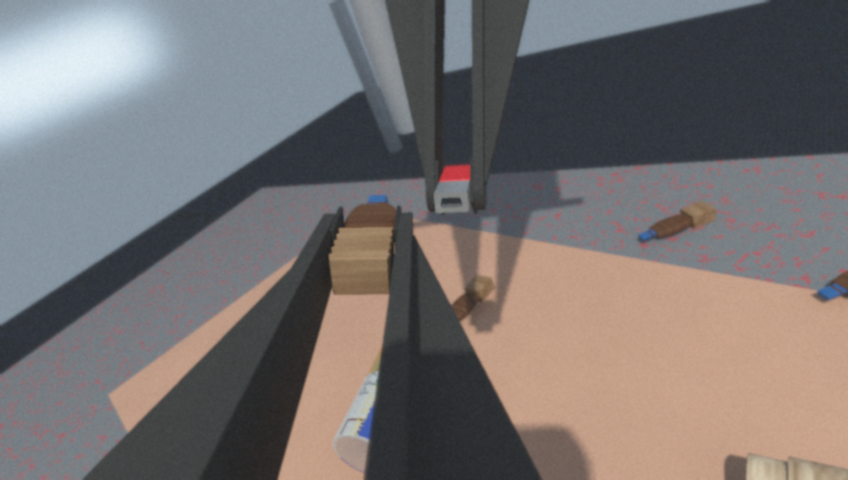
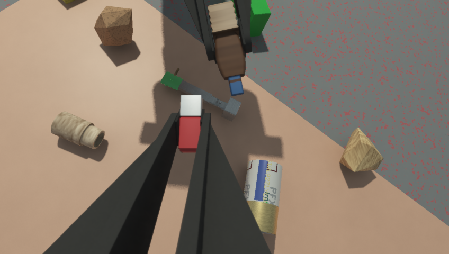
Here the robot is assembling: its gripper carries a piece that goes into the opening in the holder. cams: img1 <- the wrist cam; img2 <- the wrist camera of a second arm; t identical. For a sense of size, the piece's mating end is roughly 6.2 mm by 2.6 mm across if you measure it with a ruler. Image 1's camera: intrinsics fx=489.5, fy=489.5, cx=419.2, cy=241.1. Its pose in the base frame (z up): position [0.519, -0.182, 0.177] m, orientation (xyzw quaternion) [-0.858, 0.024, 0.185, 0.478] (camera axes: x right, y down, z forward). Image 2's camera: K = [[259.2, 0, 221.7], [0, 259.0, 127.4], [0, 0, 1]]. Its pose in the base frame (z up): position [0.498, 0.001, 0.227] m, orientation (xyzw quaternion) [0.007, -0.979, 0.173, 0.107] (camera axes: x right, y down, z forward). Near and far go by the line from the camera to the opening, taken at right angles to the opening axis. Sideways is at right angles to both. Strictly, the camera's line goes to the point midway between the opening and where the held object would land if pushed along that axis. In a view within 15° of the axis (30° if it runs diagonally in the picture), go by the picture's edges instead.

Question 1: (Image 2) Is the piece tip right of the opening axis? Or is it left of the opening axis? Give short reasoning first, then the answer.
Tip at (237, 94), opening at (191, 97)
Gap along the axis ≈ 0.6 mm
Pushed straight in, it lands at (237, 95)
Its miss has a component of 45.8 px right
Scale that way ≈ 2.1 px/mm
Offset = 45.8 / 2.1 = 21.8 mm
Final answer: right

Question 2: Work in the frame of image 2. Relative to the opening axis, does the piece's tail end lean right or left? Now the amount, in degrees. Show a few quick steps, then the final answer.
Tip at (237, 94)
30 mm back along its center line: (226, 38)
If it were straight, that would be at (236, 37)
The difference has a component of 10.1 px left
At about 2.0 px/mm, that's 10.1 / 2.0 = 5.0 mm
Its tail end leans asin(5.0 / 30) = 10° that way, so its tip points right
Final answer: 10 deg left

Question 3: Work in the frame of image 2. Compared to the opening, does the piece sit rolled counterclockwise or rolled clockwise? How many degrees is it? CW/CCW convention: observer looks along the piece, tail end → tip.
5 deg clockwise

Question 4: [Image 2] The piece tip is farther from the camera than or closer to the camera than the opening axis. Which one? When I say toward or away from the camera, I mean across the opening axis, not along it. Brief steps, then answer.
Image 2: tip at (237, 94), opening at (191, 97)
Image 1: tip at (378, 198), opening at (451, 202)
Let g be the gap along the axis, d the offset away from image 2's camera, and s the offset to the right in image 2
s ≈ 21.8 mm
In image 2 it looks 2.4 mm out along the axis: 0.94 g - 0.34 d + 0.03 s = 2.4
In image 1 it looks 5.4 mm out along the axis: 0.39 g + 0.85 d + 0.36 s = 5.4
Solving: g = 0.7 mm, d = -3.2 mm
Final answer: closer
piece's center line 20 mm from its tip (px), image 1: (371, 225)
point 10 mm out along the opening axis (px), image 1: (446, 216)
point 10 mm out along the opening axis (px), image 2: (192, 78)
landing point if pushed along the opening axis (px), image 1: (378, 198)
